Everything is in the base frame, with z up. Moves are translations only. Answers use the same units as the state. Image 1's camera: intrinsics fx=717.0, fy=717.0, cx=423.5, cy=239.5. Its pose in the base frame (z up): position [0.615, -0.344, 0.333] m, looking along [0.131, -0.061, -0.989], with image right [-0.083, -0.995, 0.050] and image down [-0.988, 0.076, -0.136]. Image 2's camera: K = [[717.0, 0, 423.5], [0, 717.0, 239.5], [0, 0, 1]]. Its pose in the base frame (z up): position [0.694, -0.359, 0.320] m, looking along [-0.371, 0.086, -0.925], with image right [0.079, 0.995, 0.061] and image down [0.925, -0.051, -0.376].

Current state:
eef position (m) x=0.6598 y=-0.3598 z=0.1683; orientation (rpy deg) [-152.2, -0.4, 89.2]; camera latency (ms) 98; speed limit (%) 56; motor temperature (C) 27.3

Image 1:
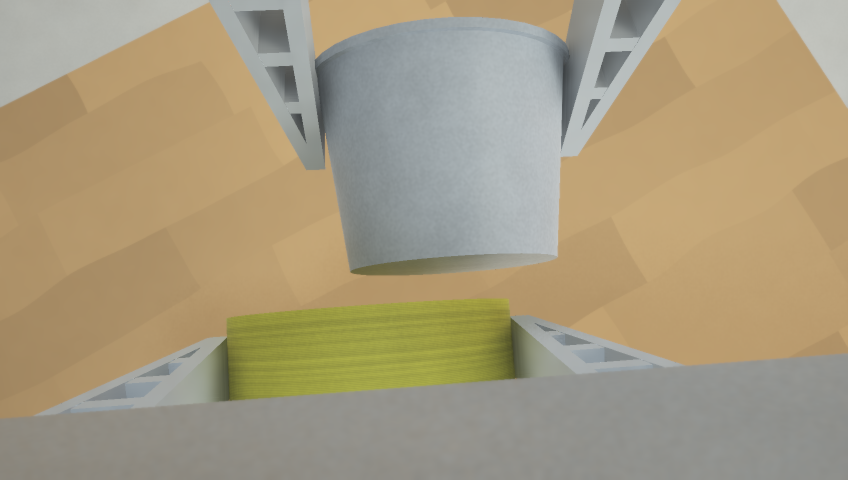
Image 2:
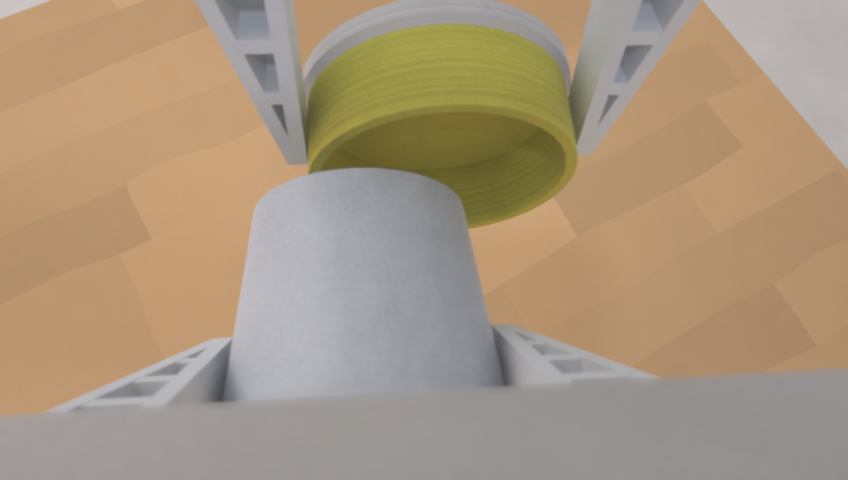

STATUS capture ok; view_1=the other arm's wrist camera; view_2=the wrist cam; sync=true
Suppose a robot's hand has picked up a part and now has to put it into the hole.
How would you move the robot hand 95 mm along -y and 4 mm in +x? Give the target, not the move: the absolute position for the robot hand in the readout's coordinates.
x=0.6638 y=-0.4548 z=0.1683
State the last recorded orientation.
[-152.2, -0.4, 89.2]
